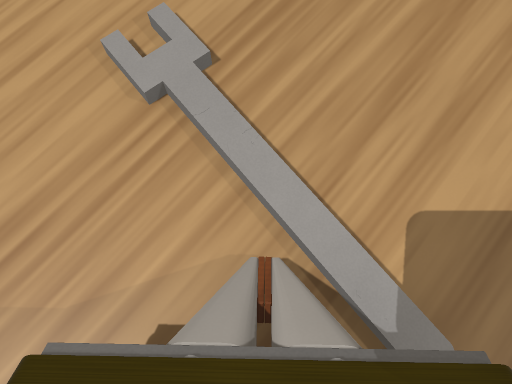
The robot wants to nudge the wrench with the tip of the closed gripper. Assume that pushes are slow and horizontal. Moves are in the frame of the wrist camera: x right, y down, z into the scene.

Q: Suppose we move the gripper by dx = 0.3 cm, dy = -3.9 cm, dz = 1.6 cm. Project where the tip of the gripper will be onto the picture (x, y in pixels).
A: [271, 155]

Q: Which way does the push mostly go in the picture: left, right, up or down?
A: up

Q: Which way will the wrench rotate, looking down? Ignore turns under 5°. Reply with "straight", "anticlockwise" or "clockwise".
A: anticlockwise
